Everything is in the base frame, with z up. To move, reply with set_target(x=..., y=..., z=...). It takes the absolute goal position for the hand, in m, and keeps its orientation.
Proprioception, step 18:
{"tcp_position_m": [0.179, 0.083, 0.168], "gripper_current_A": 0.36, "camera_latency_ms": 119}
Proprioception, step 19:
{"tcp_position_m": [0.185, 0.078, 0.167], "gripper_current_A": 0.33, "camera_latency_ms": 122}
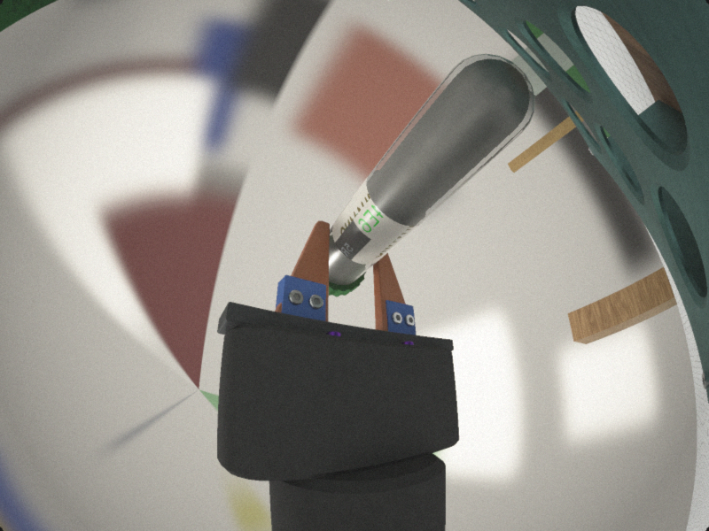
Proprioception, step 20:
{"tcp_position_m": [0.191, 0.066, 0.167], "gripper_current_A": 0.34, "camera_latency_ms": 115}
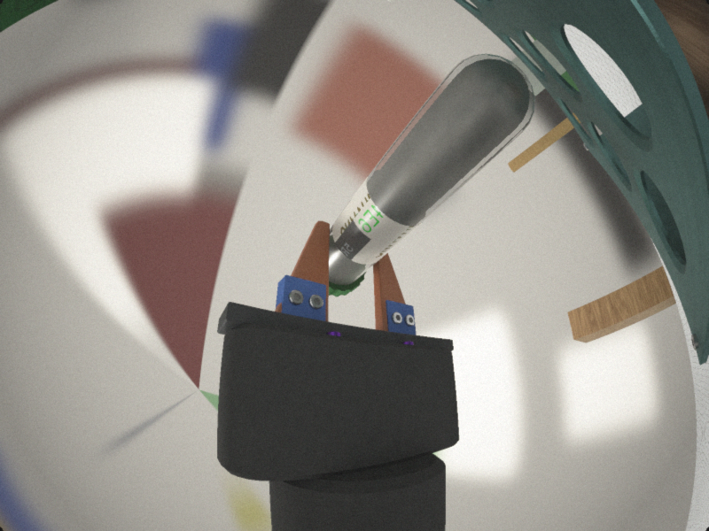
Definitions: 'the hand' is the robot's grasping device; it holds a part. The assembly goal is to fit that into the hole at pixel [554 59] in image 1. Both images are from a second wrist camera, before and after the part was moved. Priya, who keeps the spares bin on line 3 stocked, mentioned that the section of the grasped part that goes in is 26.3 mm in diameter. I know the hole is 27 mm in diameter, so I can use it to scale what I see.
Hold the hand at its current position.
set_target(x=0.191, y=0.066, z=0.167)
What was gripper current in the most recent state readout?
0.34 A
